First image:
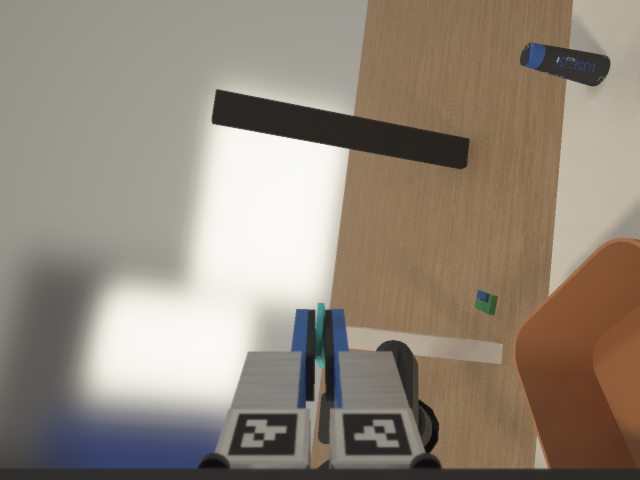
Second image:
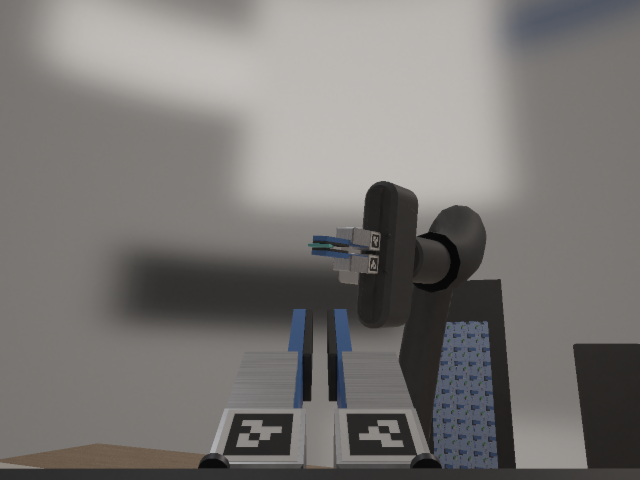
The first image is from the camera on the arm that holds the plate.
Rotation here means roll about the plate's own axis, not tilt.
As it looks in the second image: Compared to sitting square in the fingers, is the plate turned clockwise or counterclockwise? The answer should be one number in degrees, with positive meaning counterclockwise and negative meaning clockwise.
4
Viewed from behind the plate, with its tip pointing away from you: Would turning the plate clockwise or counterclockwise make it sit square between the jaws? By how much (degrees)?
Counterclockwise, 4°
